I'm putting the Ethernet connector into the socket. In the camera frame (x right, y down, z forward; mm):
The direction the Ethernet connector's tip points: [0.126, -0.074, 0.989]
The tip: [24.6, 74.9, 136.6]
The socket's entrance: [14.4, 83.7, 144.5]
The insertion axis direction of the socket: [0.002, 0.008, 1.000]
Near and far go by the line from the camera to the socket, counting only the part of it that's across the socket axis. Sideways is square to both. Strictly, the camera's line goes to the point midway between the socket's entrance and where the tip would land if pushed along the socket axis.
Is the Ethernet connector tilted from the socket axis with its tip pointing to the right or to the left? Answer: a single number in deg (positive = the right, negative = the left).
8

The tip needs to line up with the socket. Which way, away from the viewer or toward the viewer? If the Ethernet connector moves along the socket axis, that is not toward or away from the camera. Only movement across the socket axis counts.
away

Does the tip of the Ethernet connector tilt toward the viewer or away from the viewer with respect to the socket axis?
toward

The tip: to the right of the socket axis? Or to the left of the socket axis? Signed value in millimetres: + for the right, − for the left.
12.0
